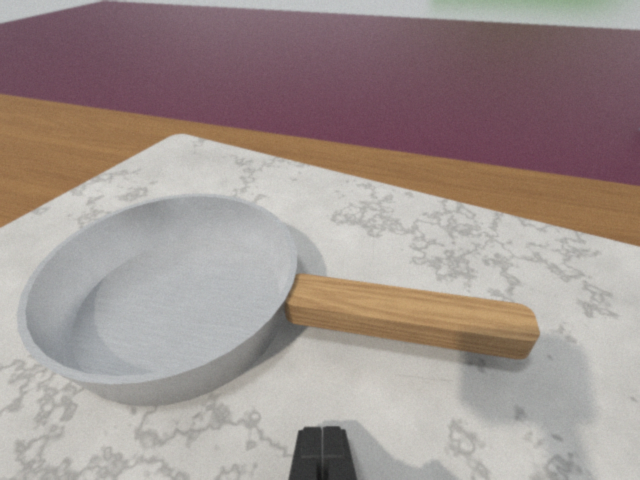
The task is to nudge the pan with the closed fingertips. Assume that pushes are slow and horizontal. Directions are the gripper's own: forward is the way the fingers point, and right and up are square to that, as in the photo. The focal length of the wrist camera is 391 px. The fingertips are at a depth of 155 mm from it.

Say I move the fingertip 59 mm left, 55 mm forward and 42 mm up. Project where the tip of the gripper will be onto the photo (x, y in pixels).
[209, 316]

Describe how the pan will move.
It slides along with almost no turn.
